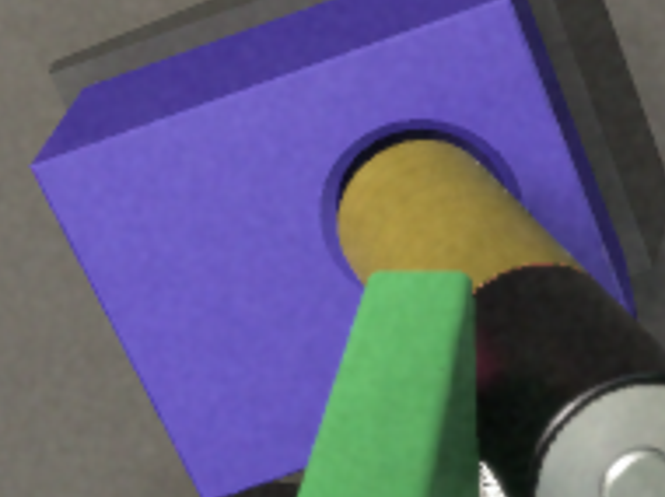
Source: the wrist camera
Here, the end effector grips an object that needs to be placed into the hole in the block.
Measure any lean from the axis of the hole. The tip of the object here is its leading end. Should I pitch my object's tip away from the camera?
No.
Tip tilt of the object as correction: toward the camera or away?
As correction, the tip should be tilted 2.4° toward the camera.
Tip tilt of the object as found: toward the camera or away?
As found, the tip is tilted 2.4° away from the camera.
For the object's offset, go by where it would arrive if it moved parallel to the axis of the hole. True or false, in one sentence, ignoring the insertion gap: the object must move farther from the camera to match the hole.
True, it must move farther from the camera.
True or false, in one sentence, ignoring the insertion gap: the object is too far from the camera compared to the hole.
False, it is not too far from the camera.
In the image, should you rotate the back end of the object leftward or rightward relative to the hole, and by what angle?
Leftward, 17.0°
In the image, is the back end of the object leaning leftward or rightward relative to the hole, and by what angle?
Rightward, 17.0°
